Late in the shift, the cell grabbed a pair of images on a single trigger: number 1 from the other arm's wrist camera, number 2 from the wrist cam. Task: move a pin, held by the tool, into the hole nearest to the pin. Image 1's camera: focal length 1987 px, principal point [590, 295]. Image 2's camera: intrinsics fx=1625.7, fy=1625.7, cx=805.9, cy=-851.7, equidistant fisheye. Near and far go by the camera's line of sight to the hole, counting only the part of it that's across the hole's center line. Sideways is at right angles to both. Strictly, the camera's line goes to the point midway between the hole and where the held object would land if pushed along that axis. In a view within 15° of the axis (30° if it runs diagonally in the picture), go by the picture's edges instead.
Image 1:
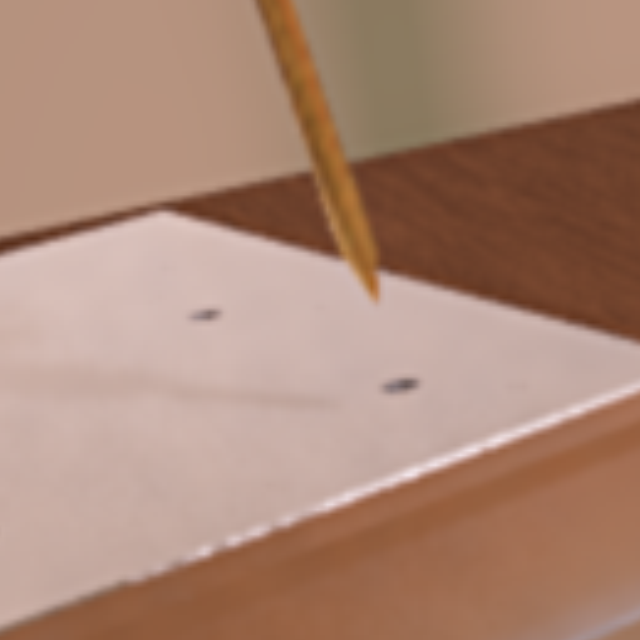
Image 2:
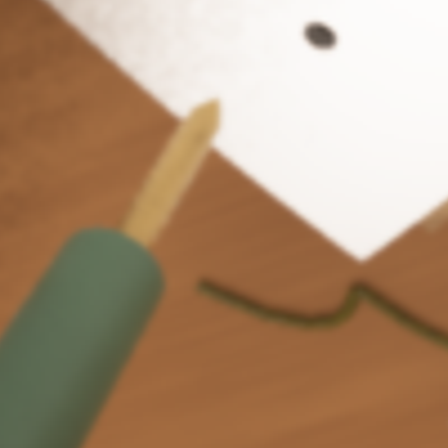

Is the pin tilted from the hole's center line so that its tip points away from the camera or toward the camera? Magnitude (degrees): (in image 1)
toward, 9°
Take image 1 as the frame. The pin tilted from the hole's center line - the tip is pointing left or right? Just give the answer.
right
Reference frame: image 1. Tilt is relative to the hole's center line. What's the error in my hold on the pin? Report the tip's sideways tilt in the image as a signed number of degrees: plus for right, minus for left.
9°
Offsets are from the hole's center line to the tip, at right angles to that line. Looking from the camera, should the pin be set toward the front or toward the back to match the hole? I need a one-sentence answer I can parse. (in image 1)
It should be set toward the back.
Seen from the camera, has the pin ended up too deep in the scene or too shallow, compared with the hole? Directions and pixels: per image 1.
Too shallow
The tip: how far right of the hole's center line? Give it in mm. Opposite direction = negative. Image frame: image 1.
-1.1
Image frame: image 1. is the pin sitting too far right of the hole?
no
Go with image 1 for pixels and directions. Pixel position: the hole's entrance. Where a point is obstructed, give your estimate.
[401, 385]
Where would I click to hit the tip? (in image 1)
[376, 302]
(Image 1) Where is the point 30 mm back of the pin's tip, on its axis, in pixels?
[281, 22]
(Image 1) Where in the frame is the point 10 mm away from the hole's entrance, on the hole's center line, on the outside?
[386, 298]
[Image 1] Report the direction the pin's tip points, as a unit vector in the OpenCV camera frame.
[0.31, 0.94, 0.14]
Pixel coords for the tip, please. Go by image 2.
[218, 98]
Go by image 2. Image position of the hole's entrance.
[320, 36]
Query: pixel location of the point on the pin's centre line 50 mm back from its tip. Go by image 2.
[66, 347]
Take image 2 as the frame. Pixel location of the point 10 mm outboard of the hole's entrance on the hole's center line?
[293, 87]
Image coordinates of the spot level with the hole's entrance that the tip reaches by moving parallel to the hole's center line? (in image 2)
[253, 38]
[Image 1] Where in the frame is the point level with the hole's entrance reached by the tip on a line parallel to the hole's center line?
[395, 410]
